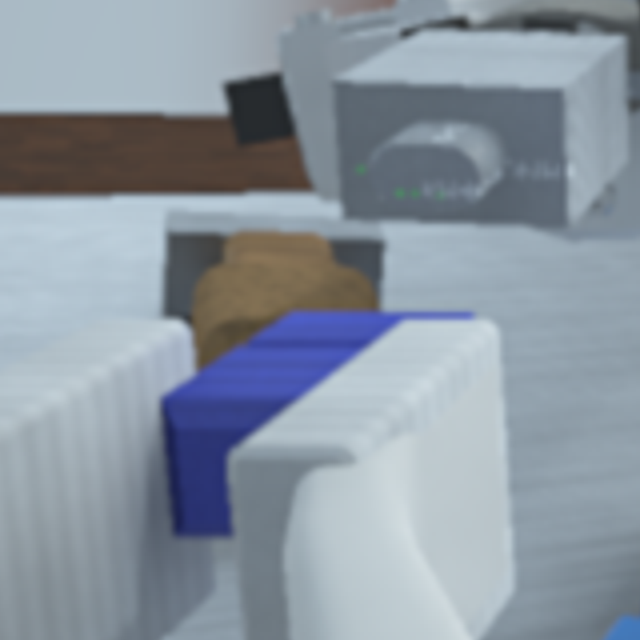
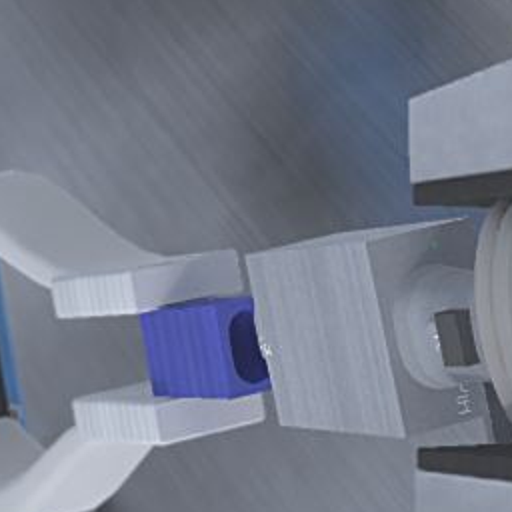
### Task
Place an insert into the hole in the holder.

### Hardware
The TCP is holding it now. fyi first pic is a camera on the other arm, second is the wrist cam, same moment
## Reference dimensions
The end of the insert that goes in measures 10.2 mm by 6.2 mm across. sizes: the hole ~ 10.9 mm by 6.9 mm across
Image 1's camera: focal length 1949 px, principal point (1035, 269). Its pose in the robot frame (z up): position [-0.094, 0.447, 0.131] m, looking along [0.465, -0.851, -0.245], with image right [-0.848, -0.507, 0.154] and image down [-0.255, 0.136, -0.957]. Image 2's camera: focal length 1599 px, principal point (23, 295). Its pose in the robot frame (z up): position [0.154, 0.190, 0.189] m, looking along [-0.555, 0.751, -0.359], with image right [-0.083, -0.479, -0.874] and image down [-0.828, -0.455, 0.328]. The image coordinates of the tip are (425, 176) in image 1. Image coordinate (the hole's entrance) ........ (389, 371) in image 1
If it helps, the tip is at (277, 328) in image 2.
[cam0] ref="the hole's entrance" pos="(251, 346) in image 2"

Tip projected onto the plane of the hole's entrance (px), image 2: (181, 332)

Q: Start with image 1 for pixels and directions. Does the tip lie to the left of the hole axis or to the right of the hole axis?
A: Left

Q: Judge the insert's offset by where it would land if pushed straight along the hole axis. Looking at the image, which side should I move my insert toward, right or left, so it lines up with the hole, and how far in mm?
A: Right, 4.1 mm
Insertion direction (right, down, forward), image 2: [-0.40, 0.04, 0.92]

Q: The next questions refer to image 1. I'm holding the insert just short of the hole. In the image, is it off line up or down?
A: up

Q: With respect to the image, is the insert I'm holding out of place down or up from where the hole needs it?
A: up

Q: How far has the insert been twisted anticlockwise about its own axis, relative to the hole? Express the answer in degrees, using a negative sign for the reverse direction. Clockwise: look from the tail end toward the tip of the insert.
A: 2.1

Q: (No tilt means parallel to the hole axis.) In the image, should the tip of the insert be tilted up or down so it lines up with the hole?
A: up

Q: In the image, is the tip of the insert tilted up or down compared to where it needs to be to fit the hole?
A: down

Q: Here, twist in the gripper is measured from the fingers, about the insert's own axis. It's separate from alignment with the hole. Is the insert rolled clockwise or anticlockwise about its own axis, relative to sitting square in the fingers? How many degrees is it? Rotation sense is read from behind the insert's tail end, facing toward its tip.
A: 12.3° anticlockwise
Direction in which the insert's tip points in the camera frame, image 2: [-0.33, 0.03, 0.94]
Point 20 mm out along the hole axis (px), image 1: (463, 310)
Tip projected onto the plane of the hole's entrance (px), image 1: (324, 232)
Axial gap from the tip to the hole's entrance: 25.1 mm
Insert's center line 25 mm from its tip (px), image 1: (499, 116)
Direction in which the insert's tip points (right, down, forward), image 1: [0.00, 0.29, -0.96]
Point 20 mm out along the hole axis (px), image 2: (330, 344)
